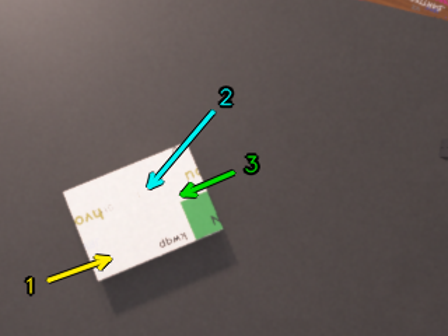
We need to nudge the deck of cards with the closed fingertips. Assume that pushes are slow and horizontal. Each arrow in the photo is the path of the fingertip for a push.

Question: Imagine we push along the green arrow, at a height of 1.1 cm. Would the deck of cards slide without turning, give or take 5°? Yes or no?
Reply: Yes
